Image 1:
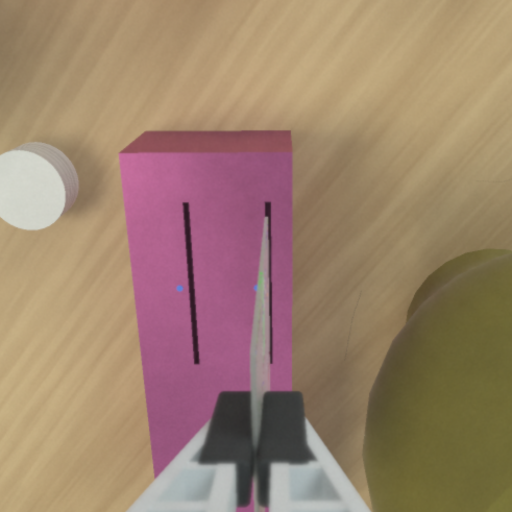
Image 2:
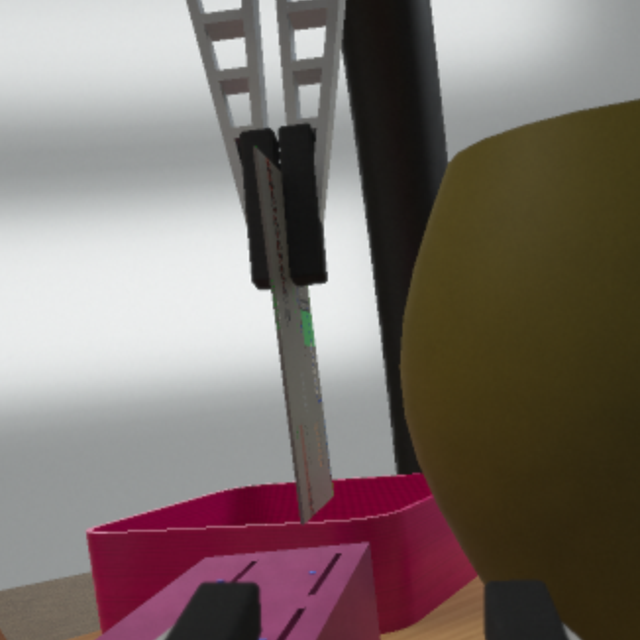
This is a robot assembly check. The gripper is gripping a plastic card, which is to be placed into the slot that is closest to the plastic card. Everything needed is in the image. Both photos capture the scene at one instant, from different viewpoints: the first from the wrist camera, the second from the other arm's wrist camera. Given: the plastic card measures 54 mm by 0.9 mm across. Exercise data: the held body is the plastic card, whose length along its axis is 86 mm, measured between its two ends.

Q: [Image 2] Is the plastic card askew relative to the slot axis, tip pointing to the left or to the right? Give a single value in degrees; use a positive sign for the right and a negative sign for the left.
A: 0

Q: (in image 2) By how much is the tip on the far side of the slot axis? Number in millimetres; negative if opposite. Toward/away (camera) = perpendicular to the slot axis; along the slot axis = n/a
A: +0.5
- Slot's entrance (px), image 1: (268, 287)
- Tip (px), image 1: (267, 306)
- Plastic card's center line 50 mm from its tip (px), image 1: (262, 389)
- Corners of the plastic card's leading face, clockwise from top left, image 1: (264, 221), (268, 221), (270, 381), (267, 381)
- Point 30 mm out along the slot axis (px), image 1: (267, 325)
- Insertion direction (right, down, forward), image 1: [0.00, -0.45, 0.89]
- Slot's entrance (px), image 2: (326, 572)
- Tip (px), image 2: (319, 509)
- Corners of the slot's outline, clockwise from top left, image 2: (335, 553), (342, 553), (315, 594), (307, 595)
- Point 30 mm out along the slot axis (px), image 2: (313, 458)
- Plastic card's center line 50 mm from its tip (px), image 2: (294, 315)
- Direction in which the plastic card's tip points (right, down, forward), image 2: [0.11, 0.98, 0.15]
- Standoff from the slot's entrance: 16.7 mm
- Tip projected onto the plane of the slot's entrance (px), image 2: (326, 571)
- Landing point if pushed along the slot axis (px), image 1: (268, 286)
